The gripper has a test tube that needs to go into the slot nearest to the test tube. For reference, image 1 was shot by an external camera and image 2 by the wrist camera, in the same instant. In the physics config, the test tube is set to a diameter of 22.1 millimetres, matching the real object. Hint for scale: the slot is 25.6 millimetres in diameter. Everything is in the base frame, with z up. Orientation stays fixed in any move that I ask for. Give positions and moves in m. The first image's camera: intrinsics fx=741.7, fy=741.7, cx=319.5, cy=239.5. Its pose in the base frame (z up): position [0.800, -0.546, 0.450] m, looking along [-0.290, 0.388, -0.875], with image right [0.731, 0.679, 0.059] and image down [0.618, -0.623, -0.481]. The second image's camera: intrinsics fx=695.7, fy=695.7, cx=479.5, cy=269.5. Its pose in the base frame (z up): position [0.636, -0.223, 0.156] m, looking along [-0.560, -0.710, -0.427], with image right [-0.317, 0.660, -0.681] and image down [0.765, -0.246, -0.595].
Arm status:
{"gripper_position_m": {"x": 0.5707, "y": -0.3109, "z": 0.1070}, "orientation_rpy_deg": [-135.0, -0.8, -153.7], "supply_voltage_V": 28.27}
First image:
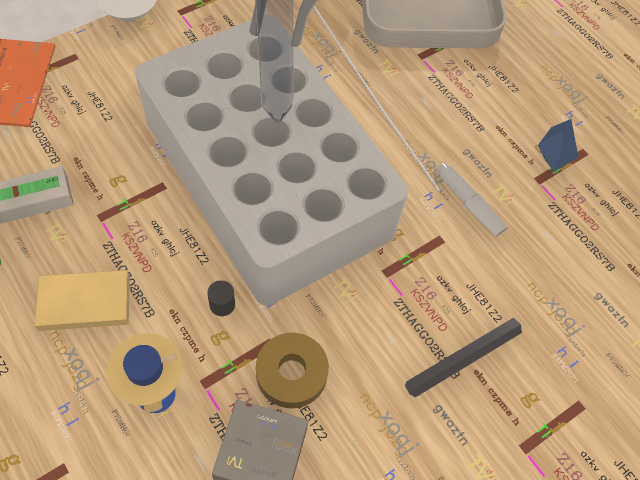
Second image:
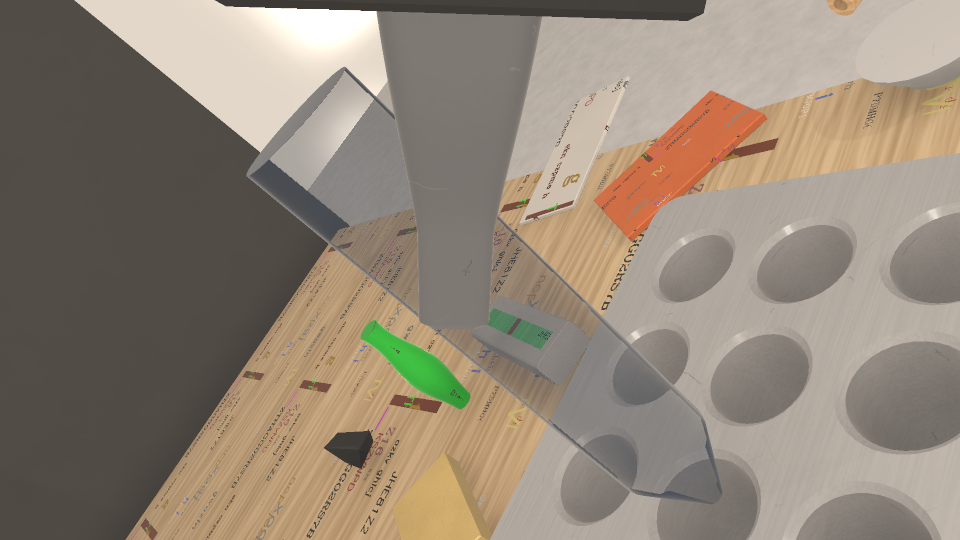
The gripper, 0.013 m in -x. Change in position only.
{"x": -0.0130, "y": 0.0000, "z": 0.0000}
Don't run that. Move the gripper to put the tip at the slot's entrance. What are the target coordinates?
{"x": 0.5709, "y": -0.3172, "z": 0.1009}
